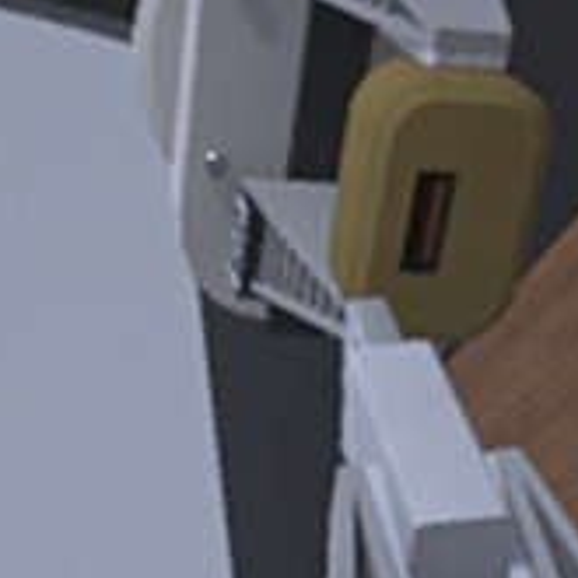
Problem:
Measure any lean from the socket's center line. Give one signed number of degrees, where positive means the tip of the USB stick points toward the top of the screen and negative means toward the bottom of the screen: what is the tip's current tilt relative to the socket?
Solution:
11
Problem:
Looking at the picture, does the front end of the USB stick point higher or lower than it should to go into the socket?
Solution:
higher
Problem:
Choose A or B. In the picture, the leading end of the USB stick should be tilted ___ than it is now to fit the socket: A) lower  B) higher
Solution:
A
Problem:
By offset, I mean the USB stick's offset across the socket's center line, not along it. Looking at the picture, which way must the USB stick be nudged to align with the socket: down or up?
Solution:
Up
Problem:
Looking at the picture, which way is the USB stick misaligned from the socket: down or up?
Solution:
Down
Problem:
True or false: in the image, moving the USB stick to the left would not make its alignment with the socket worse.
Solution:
False
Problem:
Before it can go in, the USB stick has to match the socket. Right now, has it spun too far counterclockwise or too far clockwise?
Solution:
counterclockwise
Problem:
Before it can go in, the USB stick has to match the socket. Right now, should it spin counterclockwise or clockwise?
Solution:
clockwise
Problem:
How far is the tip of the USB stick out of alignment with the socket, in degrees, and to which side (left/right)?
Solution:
3 degrees, left
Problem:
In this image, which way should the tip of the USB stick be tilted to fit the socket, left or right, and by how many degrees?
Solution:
Right, 3 degrees
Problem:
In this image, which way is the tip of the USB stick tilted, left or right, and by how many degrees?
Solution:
Left, 3 degrees
